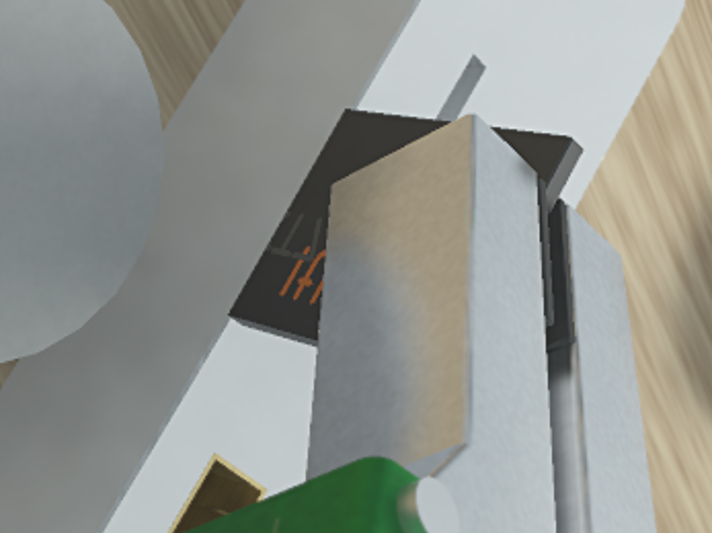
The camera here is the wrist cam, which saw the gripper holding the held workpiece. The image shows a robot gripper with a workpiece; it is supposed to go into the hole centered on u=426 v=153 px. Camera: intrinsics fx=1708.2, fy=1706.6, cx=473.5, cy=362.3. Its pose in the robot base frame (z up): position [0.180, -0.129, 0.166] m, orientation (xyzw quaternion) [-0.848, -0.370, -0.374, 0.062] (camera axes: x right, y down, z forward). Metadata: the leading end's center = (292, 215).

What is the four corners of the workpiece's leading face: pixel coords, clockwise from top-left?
(344, 108), (357, 120), (240, 325), (226, 314)
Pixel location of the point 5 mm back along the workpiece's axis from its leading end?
(323, 221)
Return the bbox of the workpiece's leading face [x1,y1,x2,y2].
[226, 108, 357, 325]
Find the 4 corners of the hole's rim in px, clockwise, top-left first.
(473, 53), (486, 67), (377, 255), (363, 242)
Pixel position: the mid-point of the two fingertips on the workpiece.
(480, 223)
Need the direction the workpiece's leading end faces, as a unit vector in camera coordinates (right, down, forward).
[-0.67, -0.18, 0.72]
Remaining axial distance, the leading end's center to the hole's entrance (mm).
1 mm
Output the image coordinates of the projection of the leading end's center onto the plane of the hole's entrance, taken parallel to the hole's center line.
(285, 214)
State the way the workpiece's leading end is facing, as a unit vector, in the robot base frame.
[0.00, 0.02, -1.00]
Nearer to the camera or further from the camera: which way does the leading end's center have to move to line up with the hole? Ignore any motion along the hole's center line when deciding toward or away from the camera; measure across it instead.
Further
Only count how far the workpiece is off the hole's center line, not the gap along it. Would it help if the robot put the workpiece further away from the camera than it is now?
Yes
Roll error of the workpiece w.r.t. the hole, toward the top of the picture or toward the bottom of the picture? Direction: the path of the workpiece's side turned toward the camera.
Down
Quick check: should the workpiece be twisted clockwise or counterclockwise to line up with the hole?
clockwise
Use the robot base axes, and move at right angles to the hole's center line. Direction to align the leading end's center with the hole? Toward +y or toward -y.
+y
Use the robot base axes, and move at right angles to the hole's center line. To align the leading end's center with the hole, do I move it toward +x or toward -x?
+x
